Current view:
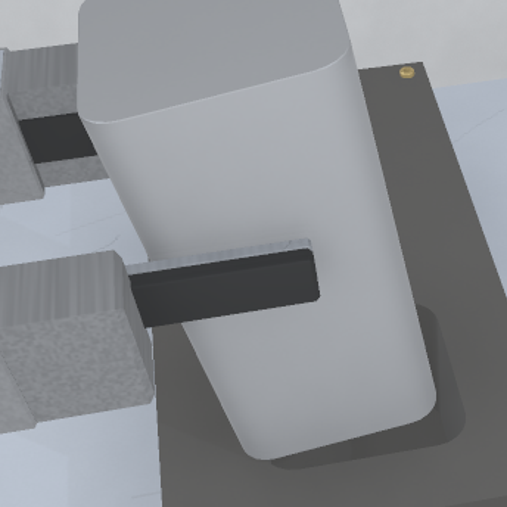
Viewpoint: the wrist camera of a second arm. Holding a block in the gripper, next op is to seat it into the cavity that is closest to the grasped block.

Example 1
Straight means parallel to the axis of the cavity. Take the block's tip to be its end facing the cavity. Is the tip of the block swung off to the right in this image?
Yes.
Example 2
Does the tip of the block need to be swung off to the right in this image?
No.
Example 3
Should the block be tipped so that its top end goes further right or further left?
right
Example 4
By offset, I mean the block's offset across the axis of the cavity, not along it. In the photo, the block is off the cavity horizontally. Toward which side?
The left side
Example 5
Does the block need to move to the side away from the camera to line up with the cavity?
No
